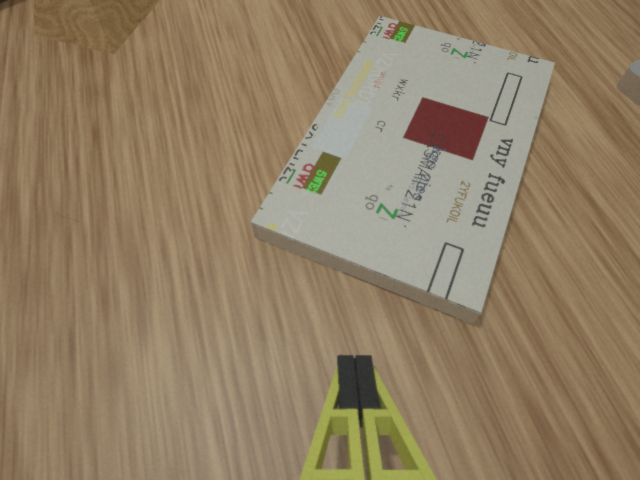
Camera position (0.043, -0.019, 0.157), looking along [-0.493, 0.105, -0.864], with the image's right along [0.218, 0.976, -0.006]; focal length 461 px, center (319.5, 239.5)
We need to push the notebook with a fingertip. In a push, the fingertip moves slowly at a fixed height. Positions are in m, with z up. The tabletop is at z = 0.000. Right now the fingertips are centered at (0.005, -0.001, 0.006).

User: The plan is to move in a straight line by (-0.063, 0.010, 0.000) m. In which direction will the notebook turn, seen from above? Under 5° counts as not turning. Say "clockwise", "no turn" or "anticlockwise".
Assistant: clockwise

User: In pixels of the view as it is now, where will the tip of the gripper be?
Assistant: (339, 203)

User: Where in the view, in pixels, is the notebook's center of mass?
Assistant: (417, 142)

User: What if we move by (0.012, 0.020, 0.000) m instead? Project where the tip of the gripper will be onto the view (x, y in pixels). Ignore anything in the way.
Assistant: (425, 386)

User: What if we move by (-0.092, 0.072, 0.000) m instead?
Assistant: (460, 124)

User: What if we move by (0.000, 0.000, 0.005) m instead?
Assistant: (355, 359)
